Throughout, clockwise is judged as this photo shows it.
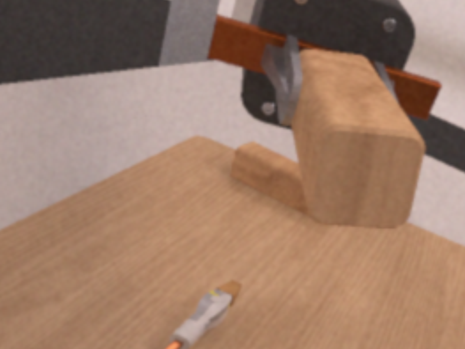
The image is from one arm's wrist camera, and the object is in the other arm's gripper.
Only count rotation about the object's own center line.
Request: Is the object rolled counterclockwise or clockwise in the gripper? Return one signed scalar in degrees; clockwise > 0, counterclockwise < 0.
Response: -10
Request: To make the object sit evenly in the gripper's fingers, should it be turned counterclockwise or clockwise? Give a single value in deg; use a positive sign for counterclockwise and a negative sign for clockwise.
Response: -10
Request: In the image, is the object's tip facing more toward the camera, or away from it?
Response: Toward
